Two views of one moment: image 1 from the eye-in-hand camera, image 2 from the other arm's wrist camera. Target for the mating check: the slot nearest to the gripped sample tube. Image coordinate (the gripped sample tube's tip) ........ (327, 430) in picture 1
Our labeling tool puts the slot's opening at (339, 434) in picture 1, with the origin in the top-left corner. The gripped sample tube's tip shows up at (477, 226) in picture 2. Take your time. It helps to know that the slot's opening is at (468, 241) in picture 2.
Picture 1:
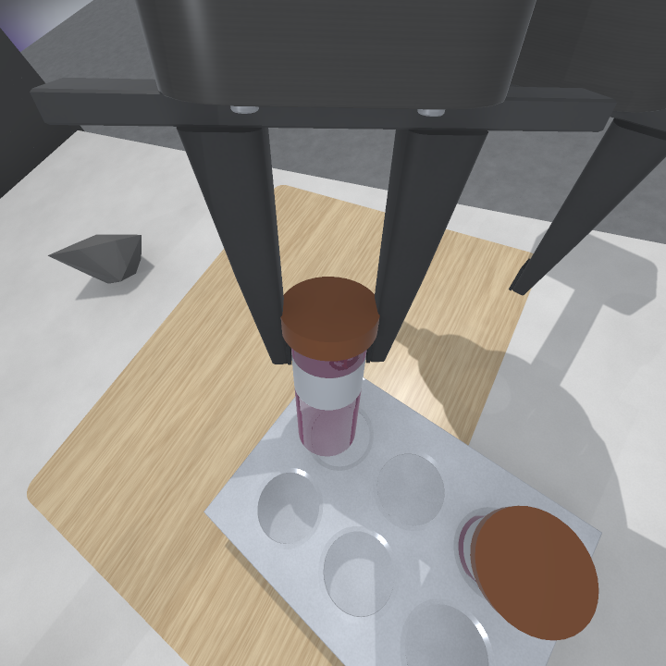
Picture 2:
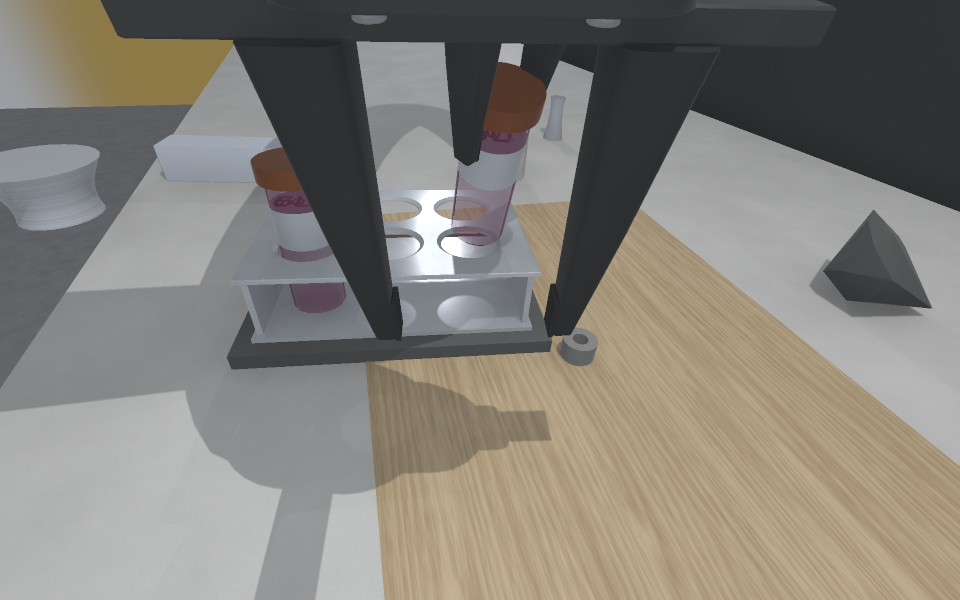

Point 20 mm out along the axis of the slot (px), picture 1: (332, 425)
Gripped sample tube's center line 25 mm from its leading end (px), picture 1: (327, 400)
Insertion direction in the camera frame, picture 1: [0.17, 0.46, 0.87]
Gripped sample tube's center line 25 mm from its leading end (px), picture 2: (483, 191)
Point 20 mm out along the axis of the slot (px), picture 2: (470, 206)
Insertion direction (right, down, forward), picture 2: [-0.05, 0.80, 0.60]
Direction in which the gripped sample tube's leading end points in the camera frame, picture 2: [-0.13, 0.53, 0.83]
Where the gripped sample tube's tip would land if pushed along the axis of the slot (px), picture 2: (476, 238)
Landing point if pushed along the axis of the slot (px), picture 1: (329, 433)
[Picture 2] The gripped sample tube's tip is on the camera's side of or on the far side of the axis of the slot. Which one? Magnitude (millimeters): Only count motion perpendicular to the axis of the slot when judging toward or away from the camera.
3.1 mm to the far side
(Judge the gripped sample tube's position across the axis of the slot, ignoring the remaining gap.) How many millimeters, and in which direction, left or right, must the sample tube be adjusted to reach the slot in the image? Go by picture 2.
3.9 mm, left
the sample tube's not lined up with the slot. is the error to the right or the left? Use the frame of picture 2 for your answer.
to the right
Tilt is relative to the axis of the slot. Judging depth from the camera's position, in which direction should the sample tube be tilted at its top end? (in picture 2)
Away from the camera's position
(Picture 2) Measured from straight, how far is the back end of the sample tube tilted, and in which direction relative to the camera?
20.1°, toward the camera
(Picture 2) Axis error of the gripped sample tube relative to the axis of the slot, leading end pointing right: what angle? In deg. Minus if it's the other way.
-5.1
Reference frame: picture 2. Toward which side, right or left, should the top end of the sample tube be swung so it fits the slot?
left
